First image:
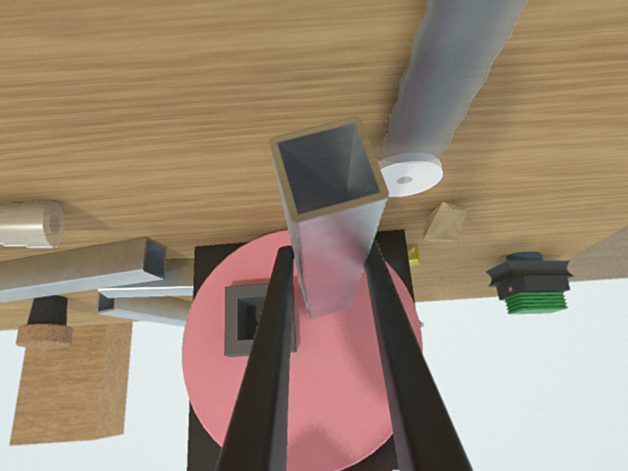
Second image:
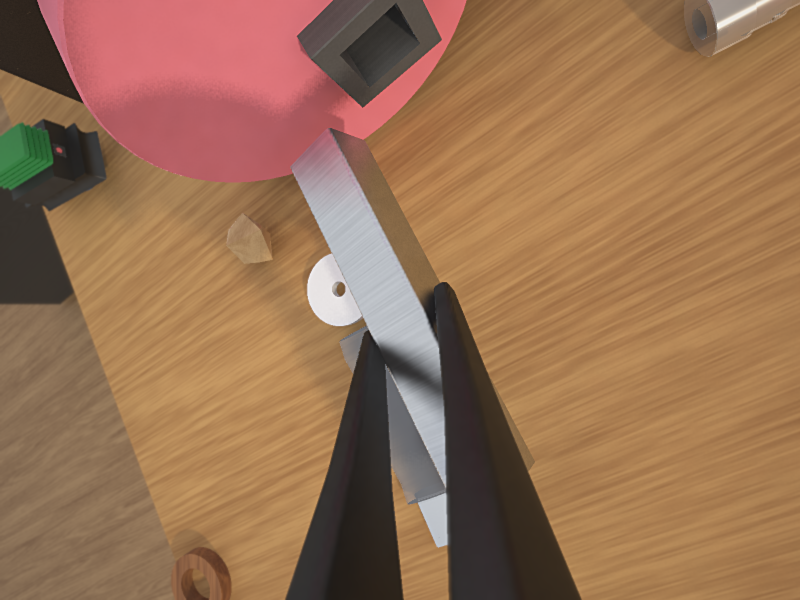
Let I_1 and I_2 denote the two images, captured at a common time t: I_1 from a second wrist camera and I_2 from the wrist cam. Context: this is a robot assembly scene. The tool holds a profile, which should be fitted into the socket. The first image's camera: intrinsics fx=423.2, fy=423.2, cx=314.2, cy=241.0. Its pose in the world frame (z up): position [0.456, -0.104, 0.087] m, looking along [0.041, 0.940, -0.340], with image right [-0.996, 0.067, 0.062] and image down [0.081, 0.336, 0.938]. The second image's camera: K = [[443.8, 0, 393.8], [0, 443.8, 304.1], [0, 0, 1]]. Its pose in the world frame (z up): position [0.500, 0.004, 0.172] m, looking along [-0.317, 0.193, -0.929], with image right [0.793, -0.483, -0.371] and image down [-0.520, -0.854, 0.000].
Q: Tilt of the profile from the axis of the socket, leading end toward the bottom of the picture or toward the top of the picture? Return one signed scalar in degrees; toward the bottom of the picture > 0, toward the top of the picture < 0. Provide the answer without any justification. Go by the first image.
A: 0

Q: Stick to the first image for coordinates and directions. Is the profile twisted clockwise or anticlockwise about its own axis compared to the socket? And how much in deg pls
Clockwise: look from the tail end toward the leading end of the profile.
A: Anticlockwise, 12°

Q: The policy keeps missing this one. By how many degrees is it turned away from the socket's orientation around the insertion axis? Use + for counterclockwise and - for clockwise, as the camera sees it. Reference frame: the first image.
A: 12°

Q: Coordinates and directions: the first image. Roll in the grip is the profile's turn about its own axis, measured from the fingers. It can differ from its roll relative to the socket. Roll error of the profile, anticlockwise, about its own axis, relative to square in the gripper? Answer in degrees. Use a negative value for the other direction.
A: 12

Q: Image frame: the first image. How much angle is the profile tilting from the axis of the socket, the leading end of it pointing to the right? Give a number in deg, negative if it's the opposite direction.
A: -3

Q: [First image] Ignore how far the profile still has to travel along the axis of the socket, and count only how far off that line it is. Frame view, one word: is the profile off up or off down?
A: up

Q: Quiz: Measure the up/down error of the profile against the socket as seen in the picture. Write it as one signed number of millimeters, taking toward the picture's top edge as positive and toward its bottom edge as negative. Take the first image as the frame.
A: +9.4 mm
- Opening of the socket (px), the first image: [258, 317]
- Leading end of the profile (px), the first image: [324, 292]
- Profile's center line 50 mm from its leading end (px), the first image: [325, 260]
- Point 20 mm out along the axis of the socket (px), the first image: [249, 309]
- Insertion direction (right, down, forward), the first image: [0.07, 0.34, 0.94]
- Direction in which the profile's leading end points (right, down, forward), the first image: [0.02, 0.33, 0.94]
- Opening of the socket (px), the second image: [381, 49]
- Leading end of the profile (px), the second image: [328, 154]
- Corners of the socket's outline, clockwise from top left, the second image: [339, 55], [396, 2], [420, 43], [369, 87]
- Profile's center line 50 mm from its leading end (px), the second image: [394, 285]
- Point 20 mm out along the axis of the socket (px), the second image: [414, 100]
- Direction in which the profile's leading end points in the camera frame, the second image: [-0.44, -0.88, 0.18]
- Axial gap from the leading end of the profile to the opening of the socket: 10.8 mm
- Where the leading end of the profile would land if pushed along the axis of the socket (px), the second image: [314, 129]
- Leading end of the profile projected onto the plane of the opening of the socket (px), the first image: [325, 297]

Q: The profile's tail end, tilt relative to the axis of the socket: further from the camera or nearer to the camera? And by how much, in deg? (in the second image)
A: 0°
